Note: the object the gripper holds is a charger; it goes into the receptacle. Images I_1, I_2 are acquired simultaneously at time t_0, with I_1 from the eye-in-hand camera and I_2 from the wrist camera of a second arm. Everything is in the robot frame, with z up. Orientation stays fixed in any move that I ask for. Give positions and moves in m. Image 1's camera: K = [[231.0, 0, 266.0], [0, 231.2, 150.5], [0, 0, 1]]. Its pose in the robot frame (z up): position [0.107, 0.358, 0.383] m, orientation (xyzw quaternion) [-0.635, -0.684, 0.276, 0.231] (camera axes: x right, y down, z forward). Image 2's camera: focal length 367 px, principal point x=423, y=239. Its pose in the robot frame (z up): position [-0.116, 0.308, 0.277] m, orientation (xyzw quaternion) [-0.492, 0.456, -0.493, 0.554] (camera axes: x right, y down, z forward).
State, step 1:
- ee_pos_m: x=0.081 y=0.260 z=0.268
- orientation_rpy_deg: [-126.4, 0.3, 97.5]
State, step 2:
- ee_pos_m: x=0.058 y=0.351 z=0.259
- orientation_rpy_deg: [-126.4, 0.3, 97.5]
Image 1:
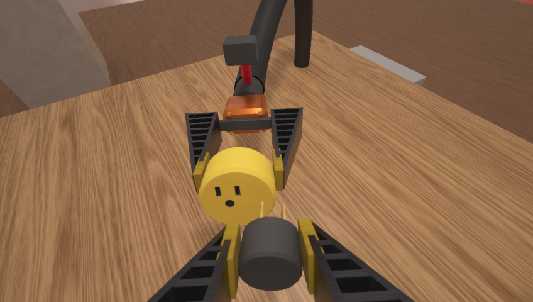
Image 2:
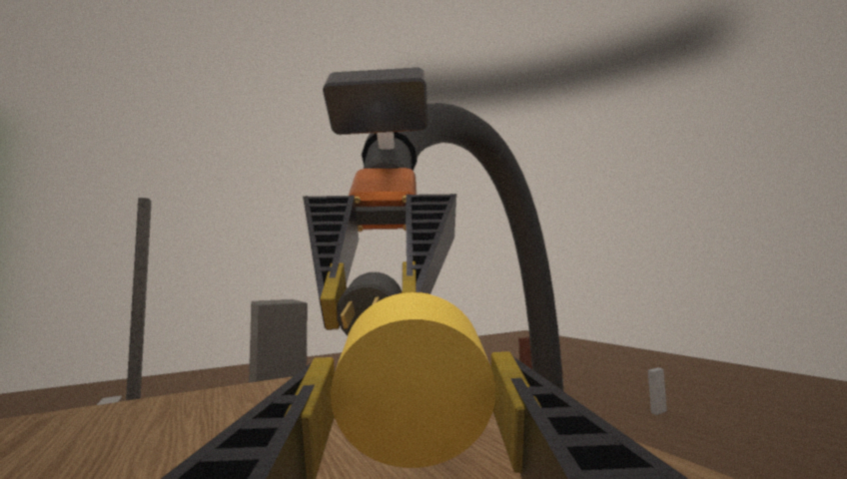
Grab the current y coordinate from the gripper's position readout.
0.351 m
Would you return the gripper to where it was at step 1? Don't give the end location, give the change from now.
x=0.023 y=-0.091 z=0.009
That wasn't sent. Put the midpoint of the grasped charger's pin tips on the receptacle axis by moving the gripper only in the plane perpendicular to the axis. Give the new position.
x=0.062 y=0.324 z=0.259
